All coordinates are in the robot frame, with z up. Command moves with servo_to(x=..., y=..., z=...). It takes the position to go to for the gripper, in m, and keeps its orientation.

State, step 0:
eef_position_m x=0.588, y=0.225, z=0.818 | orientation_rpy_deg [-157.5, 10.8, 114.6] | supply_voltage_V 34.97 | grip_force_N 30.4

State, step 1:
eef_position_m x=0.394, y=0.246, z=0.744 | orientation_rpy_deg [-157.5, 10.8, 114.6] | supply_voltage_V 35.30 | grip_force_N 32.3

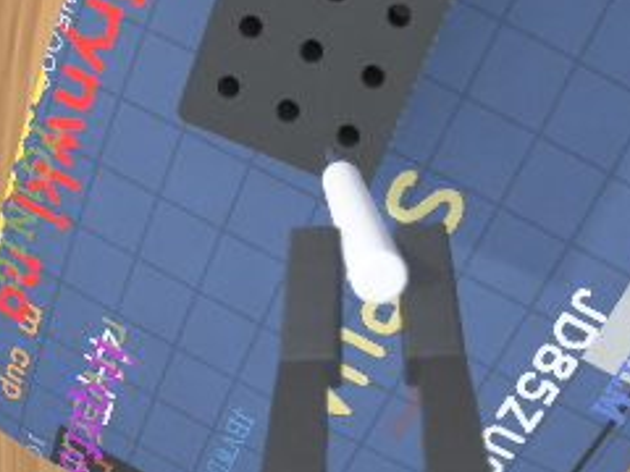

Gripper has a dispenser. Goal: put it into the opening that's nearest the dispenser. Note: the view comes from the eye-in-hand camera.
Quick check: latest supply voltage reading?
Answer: 35.30 V
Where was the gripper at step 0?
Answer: x=0.588, y=0.225, z=0.818
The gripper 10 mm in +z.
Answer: servo_to(x=0.394, y=0.246, z=0.754)
